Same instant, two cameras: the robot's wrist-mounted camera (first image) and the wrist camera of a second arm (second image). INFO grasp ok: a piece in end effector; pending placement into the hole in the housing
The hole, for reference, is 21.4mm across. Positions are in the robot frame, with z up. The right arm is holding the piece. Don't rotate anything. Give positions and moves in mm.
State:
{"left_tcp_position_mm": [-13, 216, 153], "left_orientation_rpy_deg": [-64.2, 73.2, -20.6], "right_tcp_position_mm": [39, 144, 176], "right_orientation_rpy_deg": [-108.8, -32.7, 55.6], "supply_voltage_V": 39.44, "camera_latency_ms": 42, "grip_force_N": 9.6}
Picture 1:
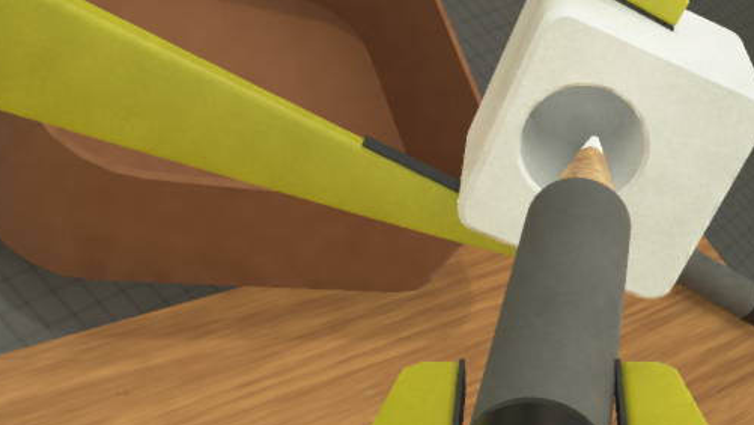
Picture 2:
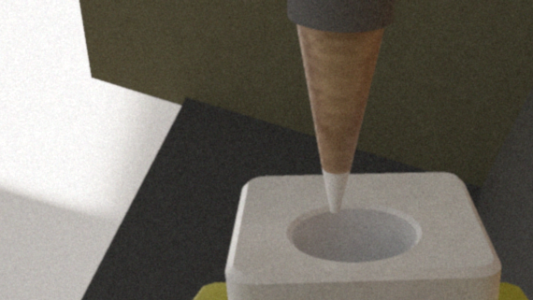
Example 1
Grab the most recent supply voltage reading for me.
39.44 V
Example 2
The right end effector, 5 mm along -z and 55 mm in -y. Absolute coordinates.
[39, 89, 171]
